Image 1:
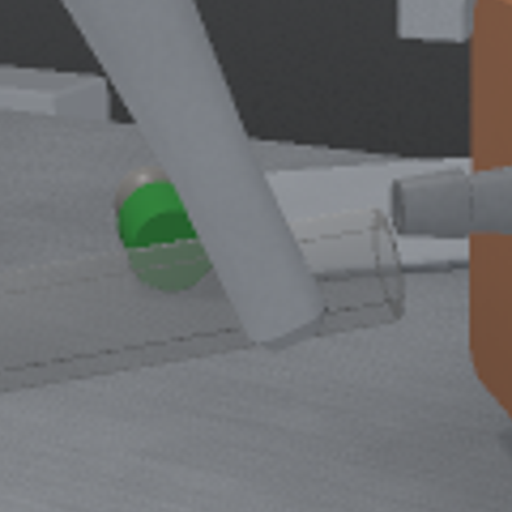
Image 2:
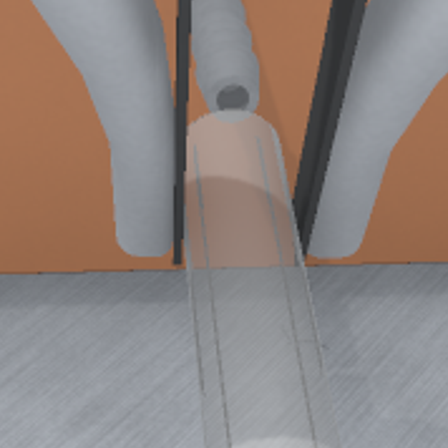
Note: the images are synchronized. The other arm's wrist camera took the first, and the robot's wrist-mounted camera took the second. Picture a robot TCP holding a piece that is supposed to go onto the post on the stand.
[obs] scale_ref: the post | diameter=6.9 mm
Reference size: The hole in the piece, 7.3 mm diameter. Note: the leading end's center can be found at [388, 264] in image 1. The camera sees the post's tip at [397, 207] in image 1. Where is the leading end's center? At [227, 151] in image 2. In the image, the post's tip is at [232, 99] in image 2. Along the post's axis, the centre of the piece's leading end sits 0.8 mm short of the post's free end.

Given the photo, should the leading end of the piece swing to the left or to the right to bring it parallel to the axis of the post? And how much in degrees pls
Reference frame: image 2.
left, 1°
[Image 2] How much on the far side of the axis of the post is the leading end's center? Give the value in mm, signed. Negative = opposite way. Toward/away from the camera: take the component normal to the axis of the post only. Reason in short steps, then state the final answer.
Image 2: leading end at [227, 151], post at [232, 99]
Image 1: leading end at [388, 264], post at [397, 207]
Let g be the gap along the axis, d the offset away from image 2's camera, and s the offset to the right in image 2
s ≈ -1.6 mm
In image 2 it looks 5.1 mm out along the axis: 0.49 g + 0.87 d + 0.01 s = 5.1
In image 1 it looks 1.2 mm out along the axis: 0.97 g + 0.02 d - 0.25 s = 1.2
Solving: g = 0.7 mm, d = 5.5 mm
Answer: 5.5
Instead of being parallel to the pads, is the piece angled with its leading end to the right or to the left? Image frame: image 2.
left
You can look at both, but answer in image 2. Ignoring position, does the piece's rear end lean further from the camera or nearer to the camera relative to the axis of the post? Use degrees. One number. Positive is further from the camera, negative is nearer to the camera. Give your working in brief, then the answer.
If it were straight, the piece would be seen about 32° from end-on
It's seen about 38° from end-on
Its rear end leans 38 - 32 = 6° further from the camera, so its leading end points nearer to the camera
Answer: 6
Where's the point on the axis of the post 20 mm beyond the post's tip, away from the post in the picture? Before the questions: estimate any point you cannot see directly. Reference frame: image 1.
[187, 220]
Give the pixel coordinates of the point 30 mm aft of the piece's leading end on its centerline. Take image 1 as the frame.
[79, 319]
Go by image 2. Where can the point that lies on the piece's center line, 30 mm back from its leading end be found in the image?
[259, 361]
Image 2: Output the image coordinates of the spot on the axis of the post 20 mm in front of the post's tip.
[255, 208]
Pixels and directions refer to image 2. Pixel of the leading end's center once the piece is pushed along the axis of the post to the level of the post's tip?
[226, 147]
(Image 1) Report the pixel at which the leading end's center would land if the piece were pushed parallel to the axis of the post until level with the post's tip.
[396, 263]
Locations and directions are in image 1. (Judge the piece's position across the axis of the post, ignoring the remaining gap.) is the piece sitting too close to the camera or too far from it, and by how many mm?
too far from the camera, 2.1 mm
